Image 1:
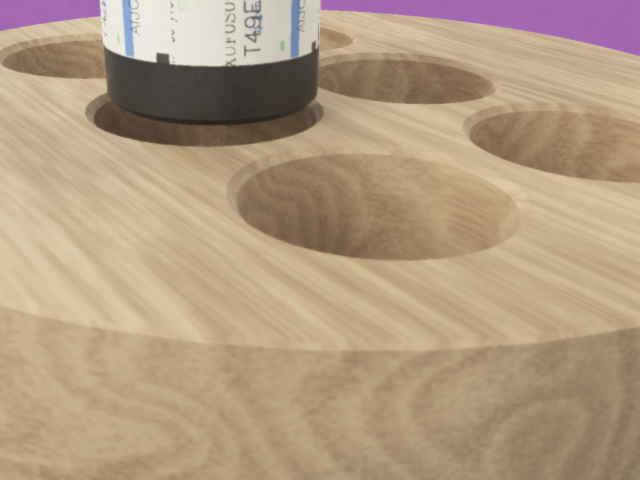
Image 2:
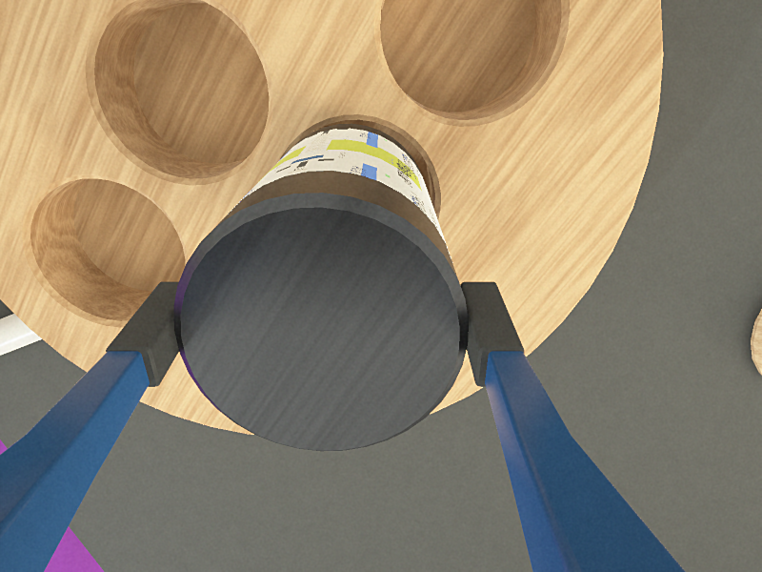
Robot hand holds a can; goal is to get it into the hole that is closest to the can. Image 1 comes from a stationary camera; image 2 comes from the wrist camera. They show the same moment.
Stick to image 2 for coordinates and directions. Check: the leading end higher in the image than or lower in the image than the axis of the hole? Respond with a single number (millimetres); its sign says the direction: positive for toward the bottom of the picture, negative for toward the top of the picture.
-1.3
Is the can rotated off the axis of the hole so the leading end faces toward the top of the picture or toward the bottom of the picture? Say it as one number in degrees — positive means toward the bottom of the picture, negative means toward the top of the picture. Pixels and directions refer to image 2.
0
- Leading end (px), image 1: [214, 96]
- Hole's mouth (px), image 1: [206, 107]
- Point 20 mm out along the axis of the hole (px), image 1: [205, 34]
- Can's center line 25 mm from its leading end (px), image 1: [212, 3]
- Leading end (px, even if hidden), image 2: [350, 202]
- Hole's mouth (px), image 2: [356, 203]
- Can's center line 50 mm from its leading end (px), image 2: [340, 248]
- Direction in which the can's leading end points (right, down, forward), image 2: [0.00, -0.42, 0.91]
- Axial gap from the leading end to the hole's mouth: 2.9 mm
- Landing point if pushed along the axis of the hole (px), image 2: [350, 200]
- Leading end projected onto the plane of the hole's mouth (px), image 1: [214, 106]
